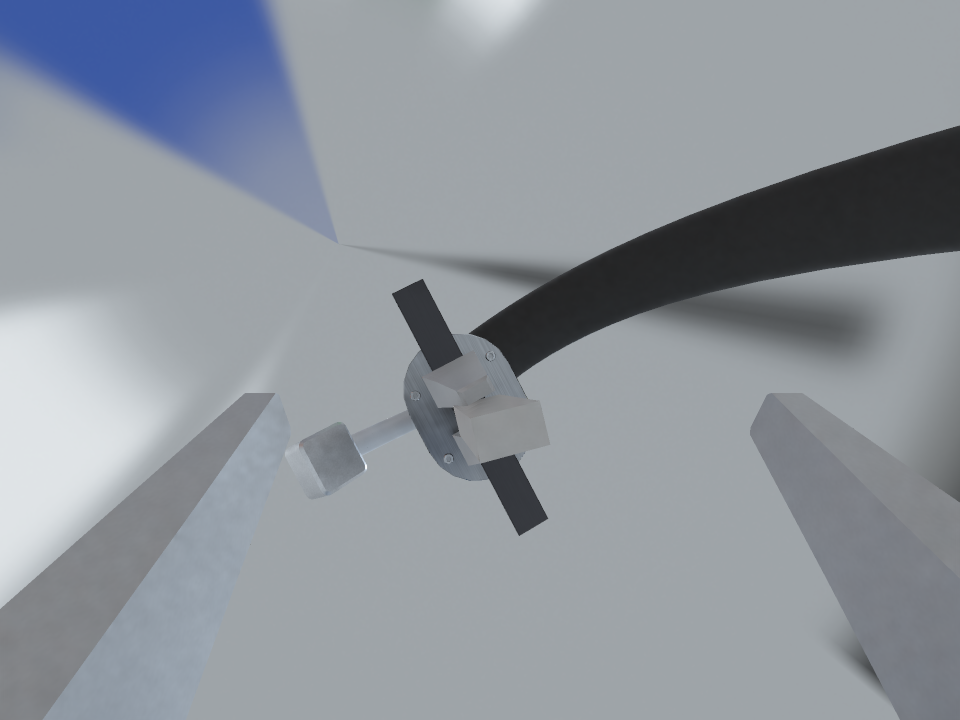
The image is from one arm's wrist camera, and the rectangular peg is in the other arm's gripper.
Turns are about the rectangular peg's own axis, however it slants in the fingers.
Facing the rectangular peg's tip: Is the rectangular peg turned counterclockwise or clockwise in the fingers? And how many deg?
Clockwise, 14.3 degrees
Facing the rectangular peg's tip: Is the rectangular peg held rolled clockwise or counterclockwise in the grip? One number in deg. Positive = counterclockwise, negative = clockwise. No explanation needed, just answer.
-14.3
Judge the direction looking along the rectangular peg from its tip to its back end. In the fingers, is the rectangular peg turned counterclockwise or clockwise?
Clockwise
